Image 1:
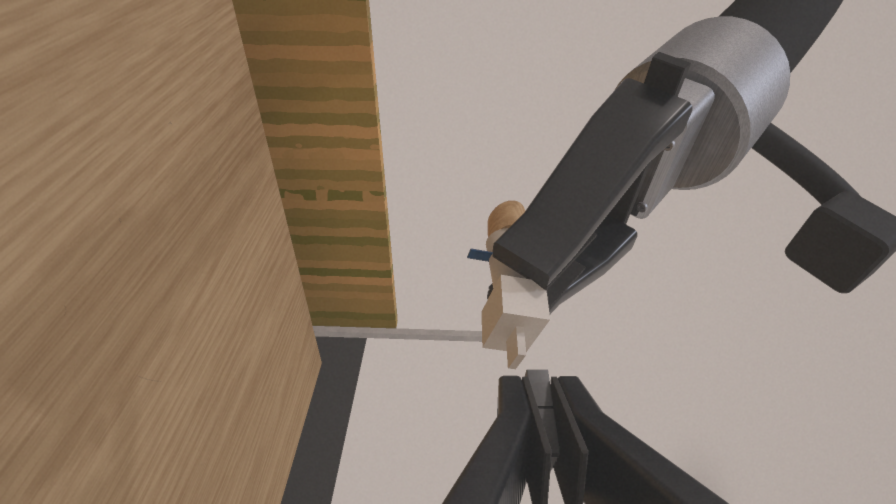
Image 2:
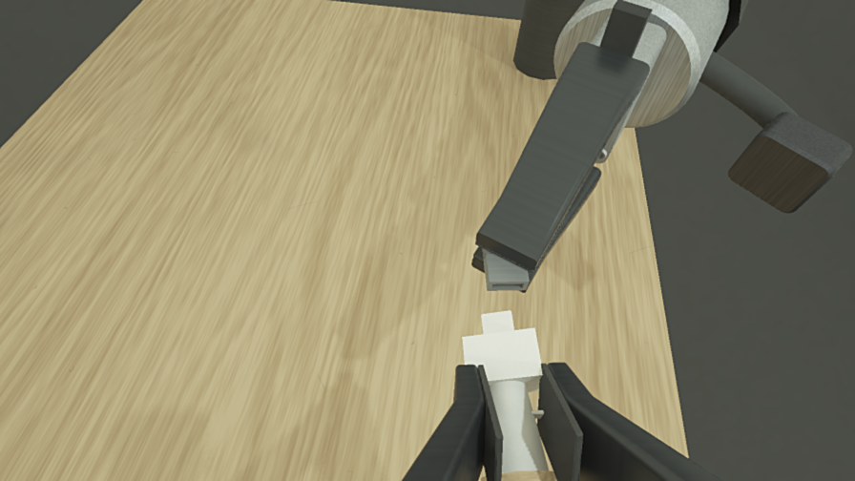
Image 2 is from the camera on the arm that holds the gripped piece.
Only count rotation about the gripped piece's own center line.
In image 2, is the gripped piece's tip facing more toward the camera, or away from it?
Away
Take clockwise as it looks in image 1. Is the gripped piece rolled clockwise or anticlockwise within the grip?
Clockwise
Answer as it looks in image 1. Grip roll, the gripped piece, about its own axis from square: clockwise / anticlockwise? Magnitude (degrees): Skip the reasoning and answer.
12.7° clockwise
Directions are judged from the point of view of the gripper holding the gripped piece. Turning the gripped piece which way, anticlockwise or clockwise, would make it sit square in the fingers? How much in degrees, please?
12.7° clockwise
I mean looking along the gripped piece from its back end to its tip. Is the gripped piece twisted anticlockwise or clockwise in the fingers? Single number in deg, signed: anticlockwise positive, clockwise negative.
+12.7
